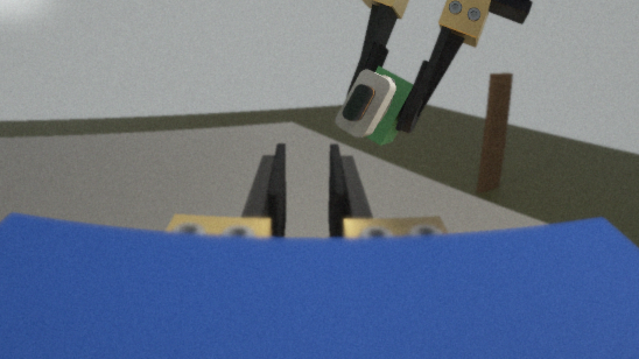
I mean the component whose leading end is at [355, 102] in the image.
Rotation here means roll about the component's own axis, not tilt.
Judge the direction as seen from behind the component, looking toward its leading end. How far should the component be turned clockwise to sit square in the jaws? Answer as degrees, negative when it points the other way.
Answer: 6
